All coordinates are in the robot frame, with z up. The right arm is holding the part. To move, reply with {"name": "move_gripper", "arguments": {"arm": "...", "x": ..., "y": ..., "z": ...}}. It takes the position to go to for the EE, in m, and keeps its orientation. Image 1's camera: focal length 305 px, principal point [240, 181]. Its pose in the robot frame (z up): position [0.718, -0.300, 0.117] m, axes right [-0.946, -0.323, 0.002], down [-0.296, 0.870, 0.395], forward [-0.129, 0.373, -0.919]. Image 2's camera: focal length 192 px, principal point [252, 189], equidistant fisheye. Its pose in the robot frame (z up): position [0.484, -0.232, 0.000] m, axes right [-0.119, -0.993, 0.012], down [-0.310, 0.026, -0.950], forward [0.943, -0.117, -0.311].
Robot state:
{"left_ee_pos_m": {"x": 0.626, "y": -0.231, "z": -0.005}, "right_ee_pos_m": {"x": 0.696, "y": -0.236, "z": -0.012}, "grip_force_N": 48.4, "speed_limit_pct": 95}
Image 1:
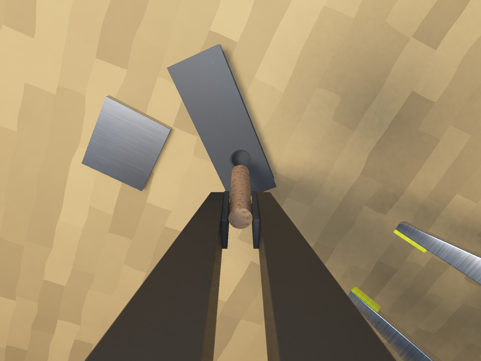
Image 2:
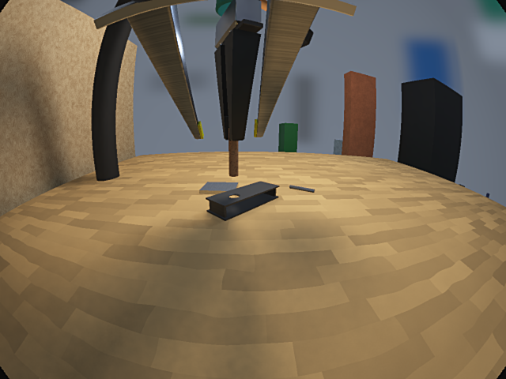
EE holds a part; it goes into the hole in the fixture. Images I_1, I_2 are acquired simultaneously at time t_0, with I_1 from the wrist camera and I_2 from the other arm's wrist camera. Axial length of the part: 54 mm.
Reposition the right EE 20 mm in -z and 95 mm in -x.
{"name": "move_gripper", "arguments": {"arm": "right", "x": 0.601, "y": -0.236, "z": -0.032}}

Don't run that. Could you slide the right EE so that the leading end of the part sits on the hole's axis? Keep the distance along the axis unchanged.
{"name": "move_gripper", "arguments": {"arm": "right", "x": 0.696, "y": -0.236, "z": -0.012}}
